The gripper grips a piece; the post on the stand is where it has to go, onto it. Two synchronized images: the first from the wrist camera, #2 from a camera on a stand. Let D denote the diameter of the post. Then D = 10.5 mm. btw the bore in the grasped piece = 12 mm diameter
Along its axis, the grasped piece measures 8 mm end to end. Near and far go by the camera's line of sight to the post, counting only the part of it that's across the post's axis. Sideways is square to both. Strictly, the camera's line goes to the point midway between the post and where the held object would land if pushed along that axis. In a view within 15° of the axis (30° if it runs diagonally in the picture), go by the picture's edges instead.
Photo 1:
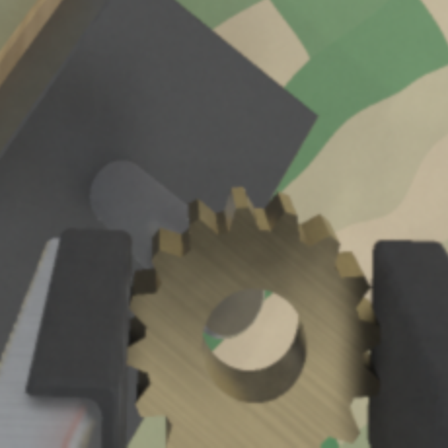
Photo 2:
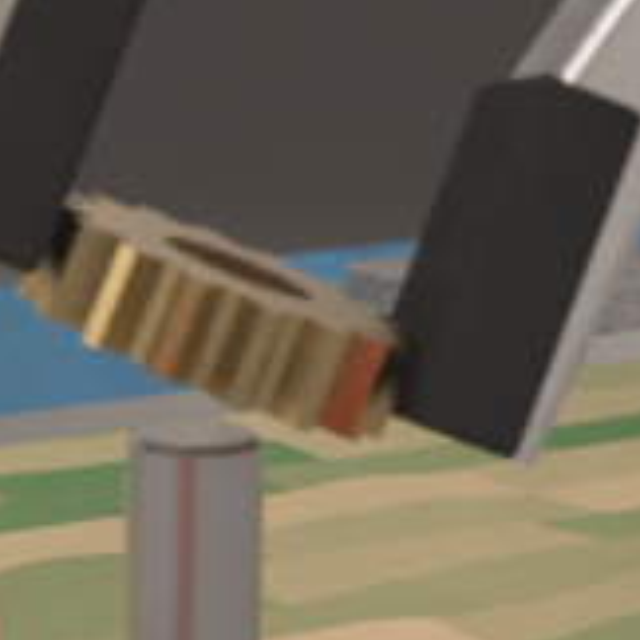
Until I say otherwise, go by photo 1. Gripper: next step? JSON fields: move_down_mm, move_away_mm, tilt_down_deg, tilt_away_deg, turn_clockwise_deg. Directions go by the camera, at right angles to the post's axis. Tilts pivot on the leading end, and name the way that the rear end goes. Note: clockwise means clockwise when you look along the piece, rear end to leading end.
{"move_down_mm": -0.3, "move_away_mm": 0.1, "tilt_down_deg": -14, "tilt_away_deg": 16, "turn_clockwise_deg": 0}
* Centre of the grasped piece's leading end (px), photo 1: (248, 316)
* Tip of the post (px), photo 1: (231, 296)
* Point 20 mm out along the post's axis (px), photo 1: (311, 370)
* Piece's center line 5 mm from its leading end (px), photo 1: (252, 335)
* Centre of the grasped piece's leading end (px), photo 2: (200, 360)
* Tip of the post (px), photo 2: (195, 432)
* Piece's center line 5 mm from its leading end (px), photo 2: (225, 298)
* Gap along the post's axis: 5.5 mm
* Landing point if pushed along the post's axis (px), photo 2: (199, 432)
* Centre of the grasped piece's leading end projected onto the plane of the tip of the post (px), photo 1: (229, 298)
